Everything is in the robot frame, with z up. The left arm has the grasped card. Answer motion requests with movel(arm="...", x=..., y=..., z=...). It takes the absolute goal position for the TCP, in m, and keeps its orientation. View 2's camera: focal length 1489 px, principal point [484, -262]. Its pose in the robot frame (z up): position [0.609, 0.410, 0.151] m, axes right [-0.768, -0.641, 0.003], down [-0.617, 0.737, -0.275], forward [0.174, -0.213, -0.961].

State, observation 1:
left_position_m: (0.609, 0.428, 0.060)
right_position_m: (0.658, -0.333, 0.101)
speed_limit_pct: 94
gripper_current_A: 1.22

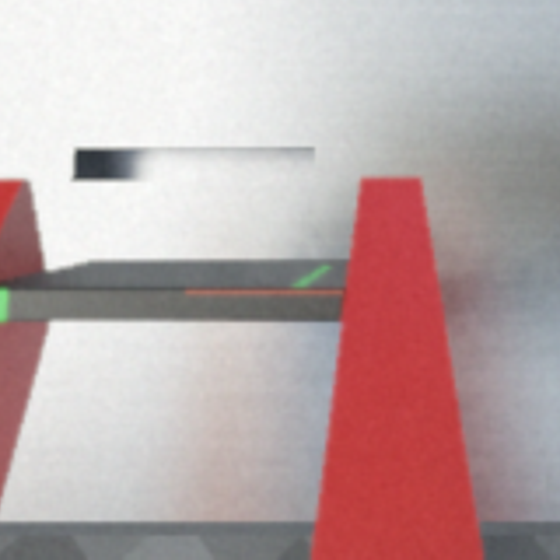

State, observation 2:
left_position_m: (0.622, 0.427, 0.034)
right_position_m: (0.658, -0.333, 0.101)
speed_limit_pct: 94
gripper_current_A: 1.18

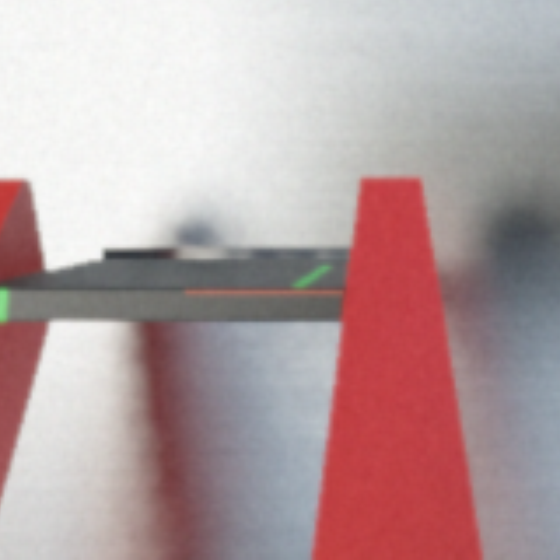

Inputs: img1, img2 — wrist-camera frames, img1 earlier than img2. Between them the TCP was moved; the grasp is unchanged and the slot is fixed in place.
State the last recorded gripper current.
1.18 A

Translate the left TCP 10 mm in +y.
movel(arm="left", x=0.622, y=0.437, z=0.034)

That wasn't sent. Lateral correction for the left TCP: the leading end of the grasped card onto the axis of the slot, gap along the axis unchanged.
movel(arm="left", x=0.622, y=0.427, z=0.034)
